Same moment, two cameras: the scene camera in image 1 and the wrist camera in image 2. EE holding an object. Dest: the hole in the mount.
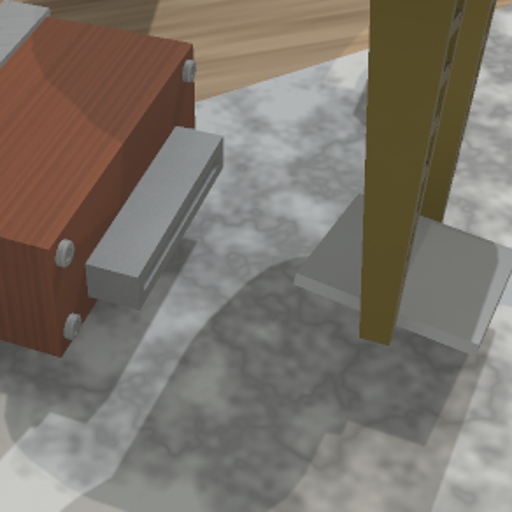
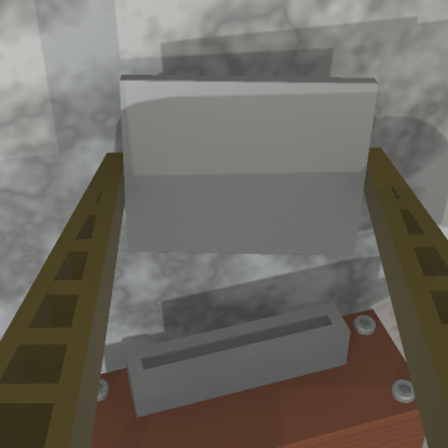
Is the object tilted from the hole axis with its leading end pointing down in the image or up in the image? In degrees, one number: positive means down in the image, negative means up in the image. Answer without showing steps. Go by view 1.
-7

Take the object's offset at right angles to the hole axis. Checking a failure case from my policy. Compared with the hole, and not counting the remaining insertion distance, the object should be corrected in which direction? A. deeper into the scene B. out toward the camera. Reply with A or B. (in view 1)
A

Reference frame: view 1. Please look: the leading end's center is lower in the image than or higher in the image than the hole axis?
higher

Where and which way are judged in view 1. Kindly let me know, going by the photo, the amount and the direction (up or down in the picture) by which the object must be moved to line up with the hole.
Down, 4.2 mm

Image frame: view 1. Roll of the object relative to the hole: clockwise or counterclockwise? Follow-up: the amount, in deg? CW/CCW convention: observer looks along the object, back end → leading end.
clockwise, 16°

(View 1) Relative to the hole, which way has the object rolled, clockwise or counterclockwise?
clockwise
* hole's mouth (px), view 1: (183, 218)
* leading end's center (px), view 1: (327, 235)
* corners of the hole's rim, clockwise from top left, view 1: (218, 153), (218, 164), (144, 290), (144, 278)
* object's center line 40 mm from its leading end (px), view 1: (489, 296)
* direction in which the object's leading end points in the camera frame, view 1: [-0.88, -0.32, 0.35]
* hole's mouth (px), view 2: (238, 341)
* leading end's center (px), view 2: (240, 250)
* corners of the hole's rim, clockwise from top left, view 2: (140, 358), (327, 314), (332, 324), (143, 369)
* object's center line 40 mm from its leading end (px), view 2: (247, 89)
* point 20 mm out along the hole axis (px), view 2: (238, 288)
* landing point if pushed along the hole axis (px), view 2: (240, 356)
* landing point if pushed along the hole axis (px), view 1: (184, 201)

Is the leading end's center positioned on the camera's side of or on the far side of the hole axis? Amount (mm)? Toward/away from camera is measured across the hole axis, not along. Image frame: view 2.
camera's side, 4.9 mm
